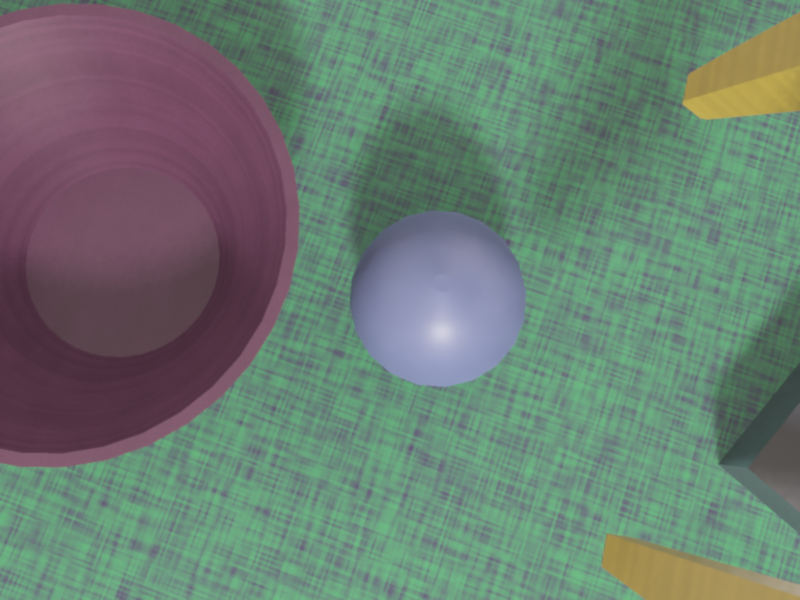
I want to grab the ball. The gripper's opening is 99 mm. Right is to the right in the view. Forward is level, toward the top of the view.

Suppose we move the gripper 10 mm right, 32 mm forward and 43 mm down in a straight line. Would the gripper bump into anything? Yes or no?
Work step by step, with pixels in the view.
Path of the gripper's tip: (655, 313) to (637, 223)
Height above the table: 78 mm to 35 mm
Nothing is in the way.
Answer: No
